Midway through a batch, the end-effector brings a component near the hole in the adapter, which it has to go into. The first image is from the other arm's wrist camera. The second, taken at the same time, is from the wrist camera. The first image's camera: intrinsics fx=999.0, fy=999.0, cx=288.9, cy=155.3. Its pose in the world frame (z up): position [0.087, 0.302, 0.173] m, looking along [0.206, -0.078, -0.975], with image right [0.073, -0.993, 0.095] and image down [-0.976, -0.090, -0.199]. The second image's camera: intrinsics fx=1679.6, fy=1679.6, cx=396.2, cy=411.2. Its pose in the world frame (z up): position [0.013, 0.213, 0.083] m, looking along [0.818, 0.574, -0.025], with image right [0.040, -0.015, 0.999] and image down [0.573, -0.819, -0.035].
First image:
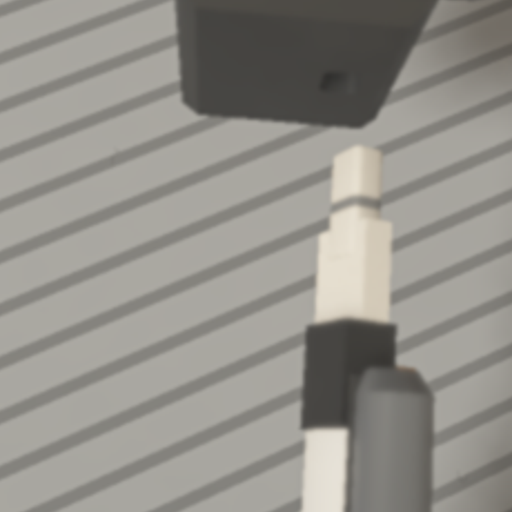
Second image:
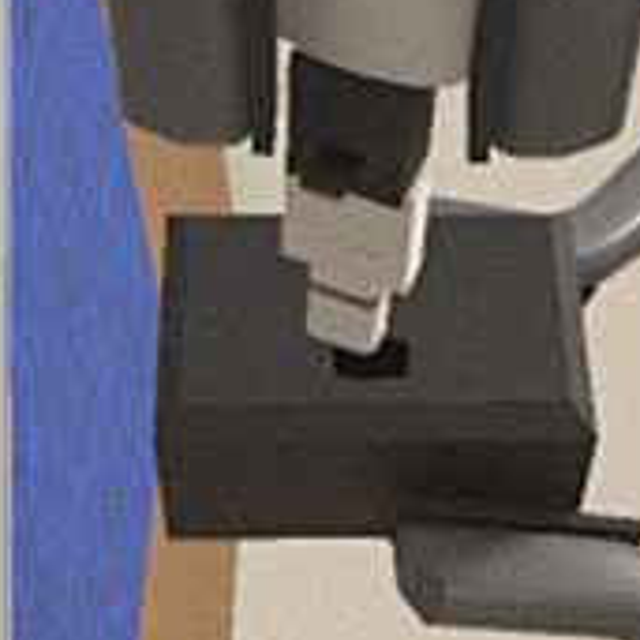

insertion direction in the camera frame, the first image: [0.07, -0.96, 0.28]
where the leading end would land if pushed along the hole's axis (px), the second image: (345,383)
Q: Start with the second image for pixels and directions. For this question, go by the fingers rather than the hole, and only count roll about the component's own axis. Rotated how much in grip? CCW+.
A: -20°
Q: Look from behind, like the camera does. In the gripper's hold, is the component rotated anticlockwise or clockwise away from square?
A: It's rotated clockwise by 20 degrees.
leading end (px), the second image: (346,328)
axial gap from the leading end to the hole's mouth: 7 mm
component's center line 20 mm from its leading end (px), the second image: (360,130)
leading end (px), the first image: (358,154)
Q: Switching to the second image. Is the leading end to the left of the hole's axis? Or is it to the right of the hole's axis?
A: left
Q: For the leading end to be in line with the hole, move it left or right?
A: right
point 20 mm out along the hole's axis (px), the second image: (378,176)
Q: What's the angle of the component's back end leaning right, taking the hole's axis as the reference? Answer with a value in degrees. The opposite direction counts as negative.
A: 2
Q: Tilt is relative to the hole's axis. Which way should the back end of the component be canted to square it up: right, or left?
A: It should be canted left.
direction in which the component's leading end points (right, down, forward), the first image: [0.06, -0.95, 0.31]
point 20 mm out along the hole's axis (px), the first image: (330,281)
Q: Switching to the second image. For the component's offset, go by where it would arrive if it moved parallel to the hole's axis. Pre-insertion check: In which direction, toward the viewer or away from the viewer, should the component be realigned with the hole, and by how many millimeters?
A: Away from the viewer, 2 mm
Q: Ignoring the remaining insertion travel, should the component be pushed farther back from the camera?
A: Yes.
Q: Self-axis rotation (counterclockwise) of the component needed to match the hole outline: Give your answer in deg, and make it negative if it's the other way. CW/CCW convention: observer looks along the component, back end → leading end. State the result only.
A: 23
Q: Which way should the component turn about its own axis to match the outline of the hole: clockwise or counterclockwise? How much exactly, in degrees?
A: counterclockwise, 23 degrees
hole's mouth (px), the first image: (340,83)
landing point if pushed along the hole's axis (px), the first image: (361,92)
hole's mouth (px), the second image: (371,358)
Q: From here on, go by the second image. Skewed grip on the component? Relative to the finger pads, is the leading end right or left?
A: left
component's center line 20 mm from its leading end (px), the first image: (349,355)
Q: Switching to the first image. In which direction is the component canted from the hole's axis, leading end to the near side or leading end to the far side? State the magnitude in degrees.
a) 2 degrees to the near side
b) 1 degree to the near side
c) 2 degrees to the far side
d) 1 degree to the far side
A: c
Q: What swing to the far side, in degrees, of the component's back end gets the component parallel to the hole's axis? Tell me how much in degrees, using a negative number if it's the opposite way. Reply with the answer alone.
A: 2
